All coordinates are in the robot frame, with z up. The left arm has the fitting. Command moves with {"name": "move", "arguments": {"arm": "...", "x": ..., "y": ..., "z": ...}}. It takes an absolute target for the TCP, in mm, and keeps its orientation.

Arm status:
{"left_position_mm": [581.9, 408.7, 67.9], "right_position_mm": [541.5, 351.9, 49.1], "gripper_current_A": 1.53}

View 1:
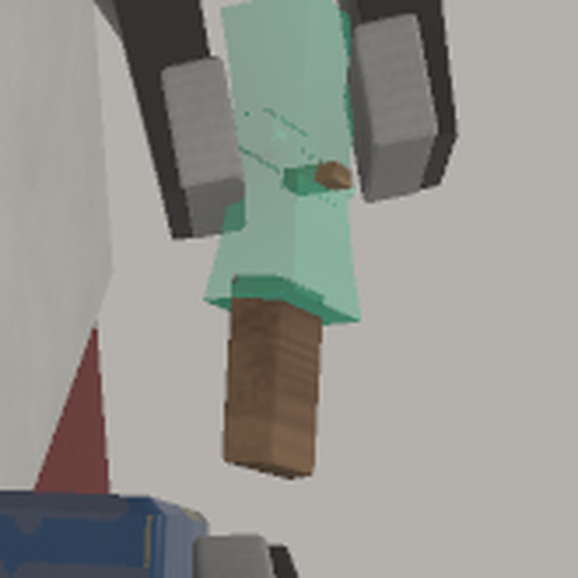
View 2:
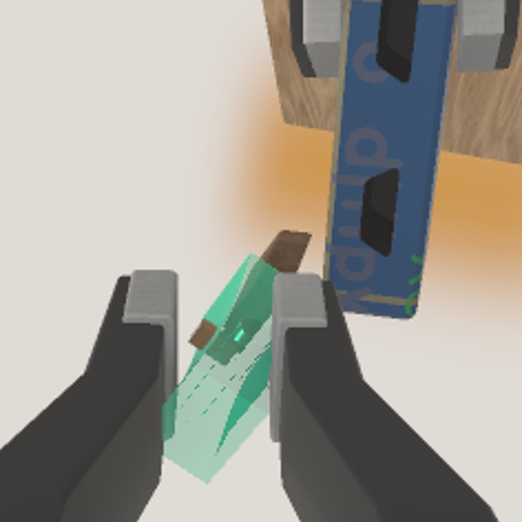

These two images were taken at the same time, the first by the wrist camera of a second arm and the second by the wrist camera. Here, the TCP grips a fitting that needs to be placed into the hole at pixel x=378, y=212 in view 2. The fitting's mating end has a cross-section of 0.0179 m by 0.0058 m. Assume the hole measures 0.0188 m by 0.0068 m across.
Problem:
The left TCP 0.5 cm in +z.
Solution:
{"name": "move", "arguments": {"arm": "left", "x": 581.9, "y": 408.7, "z": 72.9}}
